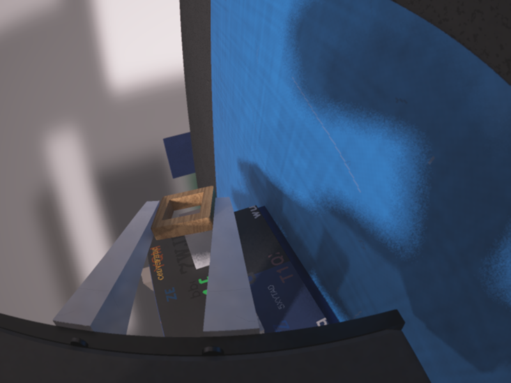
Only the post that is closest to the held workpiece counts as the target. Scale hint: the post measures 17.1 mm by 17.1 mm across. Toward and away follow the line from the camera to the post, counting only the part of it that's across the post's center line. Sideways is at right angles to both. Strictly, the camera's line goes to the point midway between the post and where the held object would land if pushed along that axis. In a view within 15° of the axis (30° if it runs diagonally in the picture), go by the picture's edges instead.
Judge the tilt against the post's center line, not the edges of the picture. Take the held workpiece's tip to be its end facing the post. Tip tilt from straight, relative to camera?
14° toward the camera.
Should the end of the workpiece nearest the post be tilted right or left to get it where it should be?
left
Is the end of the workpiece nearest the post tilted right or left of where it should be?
right
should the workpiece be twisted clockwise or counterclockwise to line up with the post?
counterclockwise
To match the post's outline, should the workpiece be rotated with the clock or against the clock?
against
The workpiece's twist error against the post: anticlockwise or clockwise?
The twist error is clockwise.
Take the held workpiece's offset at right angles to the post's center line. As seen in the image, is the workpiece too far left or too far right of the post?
Too far left
